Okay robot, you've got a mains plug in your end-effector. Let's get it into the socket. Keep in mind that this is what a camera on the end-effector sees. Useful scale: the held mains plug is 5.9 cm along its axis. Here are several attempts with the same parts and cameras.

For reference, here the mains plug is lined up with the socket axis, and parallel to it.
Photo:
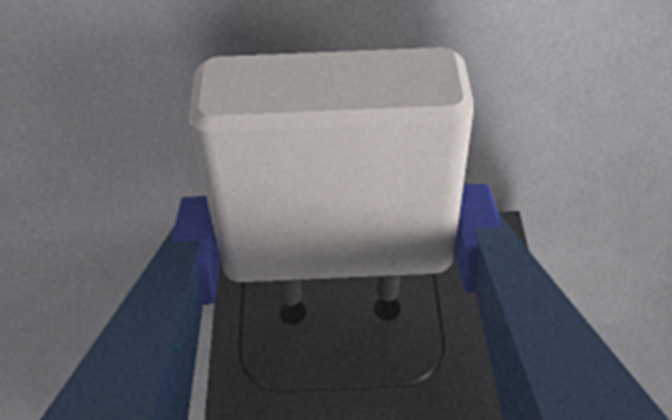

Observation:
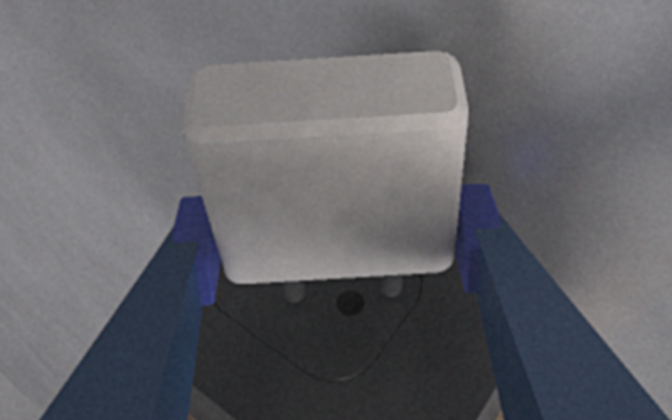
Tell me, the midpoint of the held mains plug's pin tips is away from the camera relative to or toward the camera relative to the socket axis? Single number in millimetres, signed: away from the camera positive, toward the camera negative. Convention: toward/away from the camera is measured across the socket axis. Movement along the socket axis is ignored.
-5
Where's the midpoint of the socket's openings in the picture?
[312, 277]
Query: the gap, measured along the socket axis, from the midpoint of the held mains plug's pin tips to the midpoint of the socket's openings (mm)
2 mm

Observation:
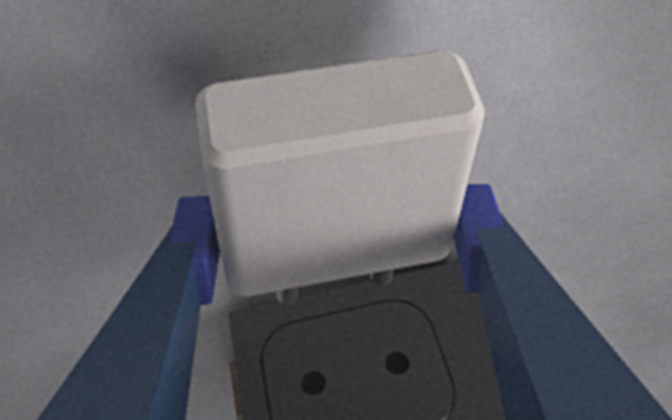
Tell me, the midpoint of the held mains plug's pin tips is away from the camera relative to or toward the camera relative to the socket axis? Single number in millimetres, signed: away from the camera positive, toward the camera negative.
2
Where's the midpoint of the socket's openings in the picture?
[355, 373]
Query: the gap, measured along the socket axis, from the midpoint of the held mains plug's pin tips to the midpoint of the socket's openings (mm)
30 mm

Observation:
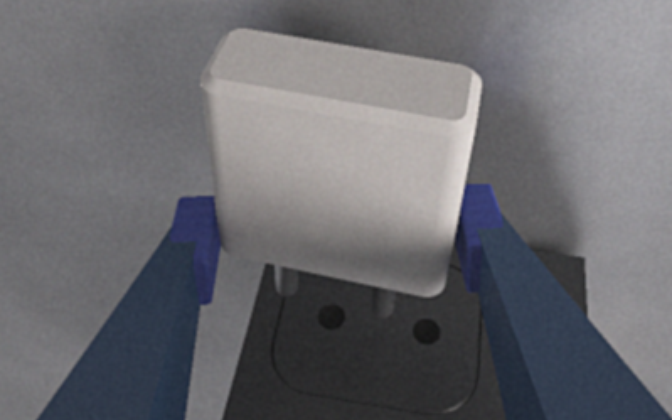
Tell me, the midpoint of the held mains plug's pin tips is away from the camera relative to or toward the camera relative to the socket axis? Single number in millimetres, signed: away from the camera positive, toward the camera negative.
2
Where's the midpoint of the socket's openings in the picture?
[378, 324]
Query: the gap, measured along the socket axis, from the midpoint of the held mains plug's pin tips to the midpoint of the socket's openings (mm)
6 mm

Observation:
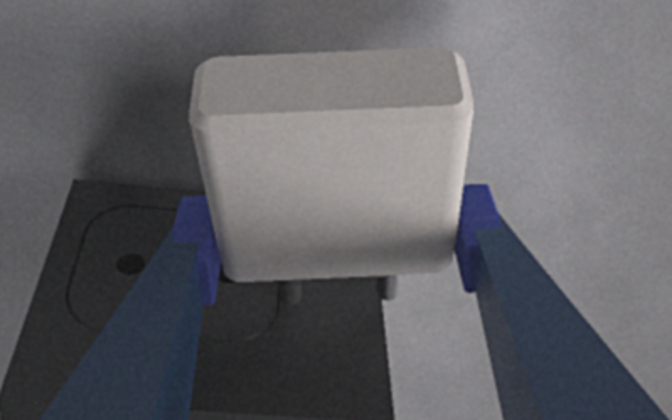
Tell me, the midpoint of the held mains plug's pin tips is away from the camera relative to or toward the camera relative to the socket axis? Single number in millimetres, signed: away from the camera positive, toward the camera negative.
-2
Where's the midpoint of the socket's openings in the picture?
[179, 268]
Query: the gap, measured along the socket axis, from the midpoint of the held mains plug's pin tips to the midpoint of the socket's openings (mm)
3 mm

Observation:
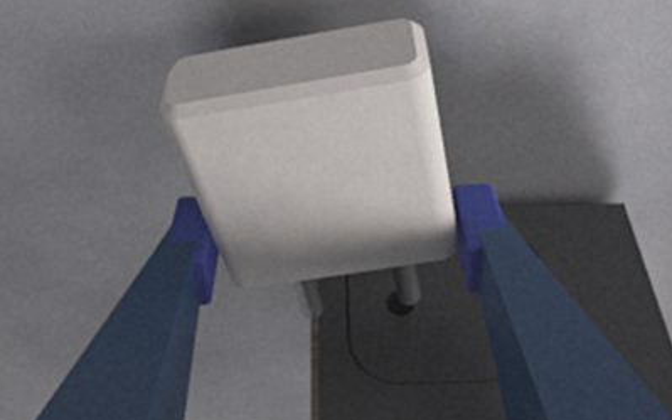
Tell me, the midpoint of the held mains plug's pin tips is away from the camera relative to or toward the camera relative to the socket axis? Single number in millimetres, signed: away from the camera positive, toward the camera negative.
-4
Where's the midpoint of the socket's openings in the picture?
[448, 301]
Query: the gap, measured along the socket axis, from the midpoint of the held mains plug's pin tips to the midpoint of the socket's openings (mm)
3 mm
